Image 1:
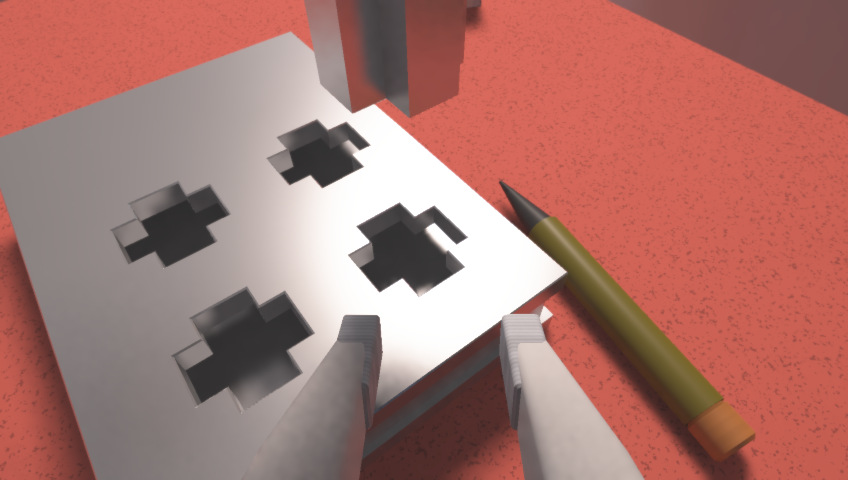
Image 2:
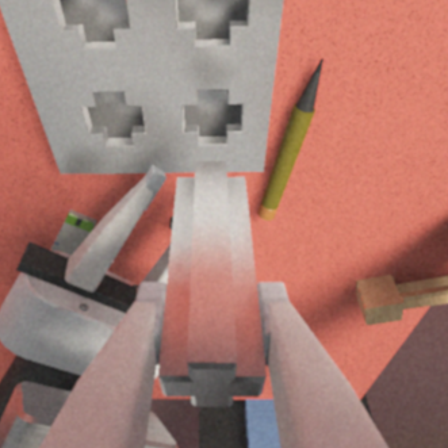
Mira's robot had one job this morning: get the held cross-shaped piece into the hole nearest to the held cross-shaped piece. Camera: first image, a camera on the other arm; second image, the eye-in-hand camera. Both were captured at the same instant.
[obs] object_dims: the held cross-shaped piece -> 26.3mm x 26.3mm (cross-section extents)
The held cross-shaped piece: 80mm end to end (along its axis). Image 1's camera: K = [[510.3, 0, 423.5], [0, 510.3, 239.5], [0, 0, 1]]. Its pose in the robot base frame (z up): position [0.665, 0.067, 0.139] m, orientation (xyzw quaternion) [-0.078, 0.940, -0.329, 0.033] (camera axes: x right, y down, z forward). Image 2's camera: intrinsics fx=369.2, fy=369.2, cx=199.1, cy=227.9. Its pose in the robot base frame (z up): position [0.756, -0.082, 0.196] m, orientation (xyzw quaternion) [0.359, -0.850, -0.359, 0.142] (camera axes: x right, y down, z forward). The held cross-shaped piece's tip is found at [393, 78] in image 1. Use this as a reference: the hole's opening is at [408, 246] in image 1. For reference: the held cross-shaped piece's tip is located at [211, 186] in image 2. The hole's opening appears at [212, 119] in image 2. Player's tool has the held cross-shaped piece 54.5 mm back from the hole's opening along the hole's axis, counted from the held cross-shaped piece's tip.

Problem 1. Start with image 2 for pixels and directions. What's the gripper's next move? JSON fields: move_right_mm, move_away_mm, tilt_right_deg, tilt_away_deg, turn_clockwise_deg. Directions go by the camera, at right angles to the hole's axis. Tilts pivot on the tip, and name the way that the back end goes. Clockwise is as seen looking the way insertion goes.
{"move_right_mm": 1.2, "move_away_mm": 0.4, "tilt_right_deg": 0, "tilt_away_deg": 0, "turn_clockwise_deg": 0}
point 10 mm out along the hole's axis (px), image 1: [407, 223]
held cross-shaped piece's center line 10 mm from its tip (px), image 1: [390, 31]
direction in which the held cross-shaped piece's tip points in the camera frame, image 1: [0.01, 0.62, 0.78]
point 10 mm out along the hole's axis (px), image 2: [212, 129]
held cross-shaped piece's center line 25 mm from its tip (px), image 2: [211, 231]
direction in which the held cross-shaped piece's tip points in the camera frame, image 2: [0.02, -0.72, 0.70]
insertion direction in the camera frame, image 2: [0.02, -0.71, 0.70]
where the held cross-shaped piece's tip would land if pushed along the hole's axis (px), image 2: [210, 118]
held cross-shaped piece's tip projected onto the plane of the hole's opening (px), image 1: [404, 247]
